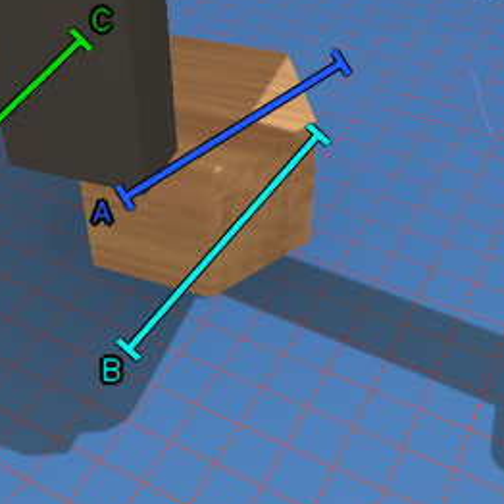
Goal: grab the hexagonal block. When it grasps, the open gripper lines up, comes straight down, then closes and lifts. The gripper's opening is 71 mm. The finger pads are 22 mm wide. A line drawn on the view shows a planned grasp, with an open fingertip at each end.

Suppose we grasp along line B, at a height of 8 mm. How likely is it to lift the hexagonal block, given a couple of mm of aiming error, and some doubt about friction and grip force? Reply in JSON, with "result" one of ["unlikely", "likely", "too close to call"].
{"result": "likely"}
